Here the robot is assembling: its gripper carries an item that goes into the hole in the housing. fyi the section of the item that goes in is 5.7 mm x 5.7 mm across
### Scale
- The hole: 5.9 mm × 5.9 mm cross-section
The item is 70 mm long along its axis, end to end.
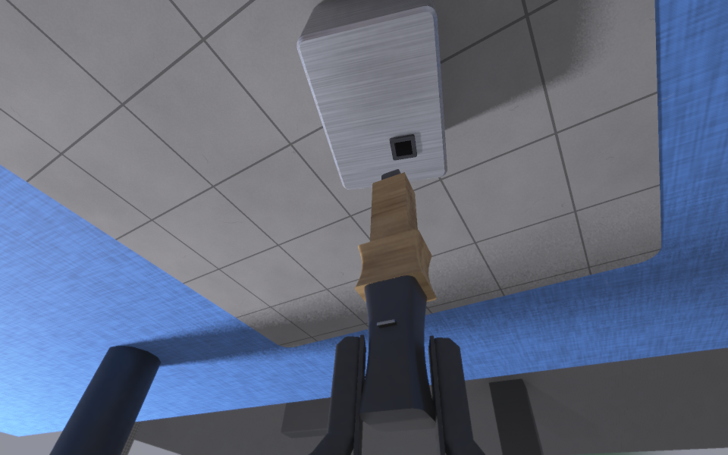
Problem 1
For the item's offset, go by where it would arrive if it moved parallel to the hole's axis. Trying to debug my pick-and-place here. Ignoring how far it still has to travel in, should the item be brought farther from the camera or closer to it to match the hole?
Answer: Farther
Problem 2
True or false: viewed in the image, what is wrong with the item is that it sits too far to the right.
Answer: False
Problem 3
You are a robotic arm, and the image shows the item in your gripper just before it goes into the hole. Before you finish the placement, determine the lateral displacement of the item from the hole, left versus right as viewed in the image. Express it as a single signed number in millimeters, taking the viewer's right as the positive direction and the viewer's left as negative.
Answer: -3.6 mm
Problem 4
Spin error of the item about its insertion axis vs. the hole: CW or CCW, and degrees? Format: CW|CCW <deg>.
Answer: CCW 13
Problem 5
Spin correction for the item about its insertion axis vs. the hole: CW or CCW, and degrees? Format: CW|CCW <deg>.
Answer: CW 13
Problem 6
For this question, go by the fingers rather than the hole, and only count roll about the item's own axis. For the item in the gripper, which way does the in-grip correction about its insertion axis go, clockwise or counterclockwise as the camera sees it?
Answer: clockwise
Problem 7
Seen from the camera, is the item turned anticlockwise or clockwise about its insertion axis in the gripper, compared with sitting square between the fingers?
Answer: Anticlockwise
